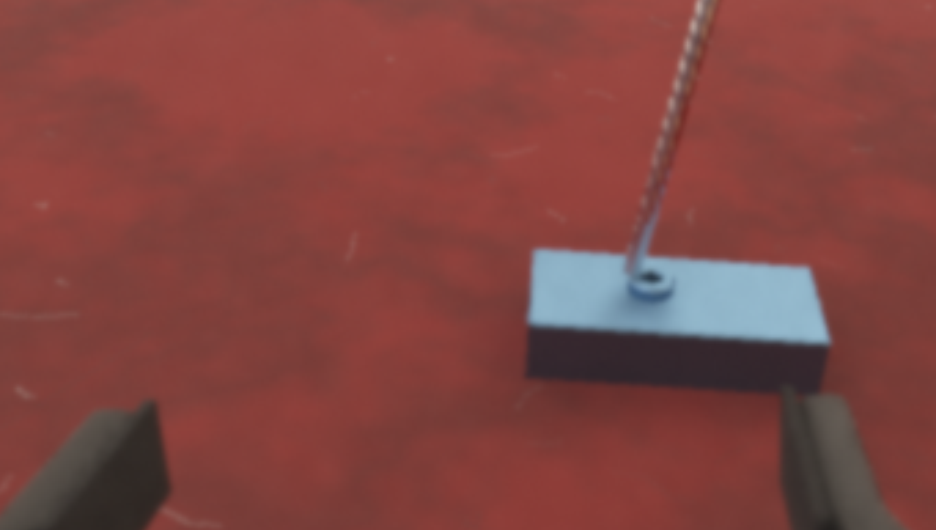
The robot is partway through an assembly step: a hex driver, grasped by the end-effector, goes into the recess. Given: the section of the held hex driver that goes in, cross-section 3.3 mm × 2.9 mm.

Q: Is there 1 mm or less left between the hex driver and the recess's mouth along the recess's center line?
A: Yes

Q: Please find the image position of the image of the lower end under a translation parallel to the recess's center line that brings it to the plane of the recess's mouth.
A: (630, 274)

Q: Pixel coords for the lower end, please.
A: (630, 272)

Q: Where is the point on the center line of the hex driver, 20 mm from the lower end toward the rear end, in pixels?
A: (661, 165)

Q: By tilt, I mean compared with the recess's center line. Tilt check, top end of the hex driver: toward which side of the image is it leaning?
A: Right

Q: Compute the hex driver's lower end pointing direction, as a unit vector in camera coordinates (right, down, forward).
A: [-0.24, 0.89, 0.39]

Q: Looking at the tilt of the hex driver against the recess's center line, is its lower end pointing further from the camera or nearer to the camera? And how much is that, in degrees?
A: 8 degrees nearer

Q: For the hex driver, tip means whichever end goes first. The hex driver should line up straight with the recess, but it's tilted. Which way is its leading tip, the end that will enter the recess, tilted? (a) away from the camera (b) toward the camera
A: b

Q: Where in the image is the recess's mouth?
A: (651, 276)

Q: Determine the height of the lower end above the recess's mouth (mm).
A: 0

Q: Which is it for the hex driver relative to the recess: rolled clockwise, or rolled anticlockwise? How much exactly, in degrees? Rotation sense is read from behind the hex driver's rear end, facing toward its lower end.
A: Hard to tell from this view: somewhere between 37 degrees clockwise and 22 degrees anticlockwise. A closer look or another angle would help.
